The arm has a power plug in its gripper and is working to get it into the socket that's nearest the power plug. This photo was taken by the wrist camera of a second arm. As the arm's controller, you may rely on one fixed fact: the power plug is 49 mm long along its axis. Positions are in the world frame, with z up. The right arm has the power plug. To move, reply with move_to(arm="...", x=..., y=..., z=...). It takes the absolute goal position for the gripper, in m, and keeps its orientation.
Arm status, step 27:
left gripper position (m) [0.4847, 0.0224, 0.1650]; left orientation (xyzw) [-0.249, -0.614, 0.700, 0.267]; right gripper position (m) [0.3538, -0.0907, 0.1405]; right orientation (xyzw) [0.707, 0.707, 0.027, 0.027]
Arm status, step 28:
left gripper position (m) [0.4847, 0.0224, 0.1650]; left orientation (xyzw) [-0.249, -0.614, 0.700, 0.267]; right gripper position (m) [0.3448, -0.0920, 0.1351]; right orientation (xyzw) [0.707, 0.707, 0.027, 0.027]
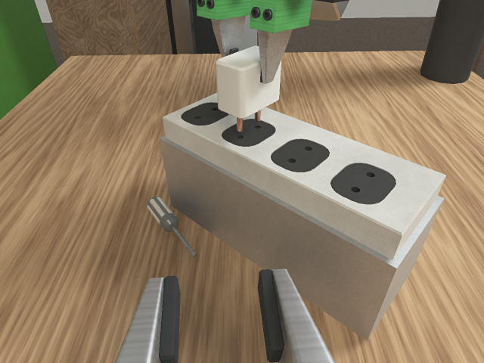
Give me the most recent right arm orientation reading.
[0.707, 0.707, 0.027, 0.027]
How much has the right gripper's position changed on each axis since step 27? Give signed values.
[-0.0090, -0.0013, -0.0054]
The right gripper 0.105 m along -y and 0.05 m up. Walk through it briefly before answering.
Now at [0.3448, -0.0920, 0.1351]
Move by [0.0000, -0.1050, 0.0500]
x: 0.3448 + 0.0000 = 0.3448
y: -0.0920 - 0.1050 = -0.1970
z: 0.1351 + 0.0500 = 0.1851
So: move_to(arm="right", x=0.3448, y=-0.1970, z=0.1851)
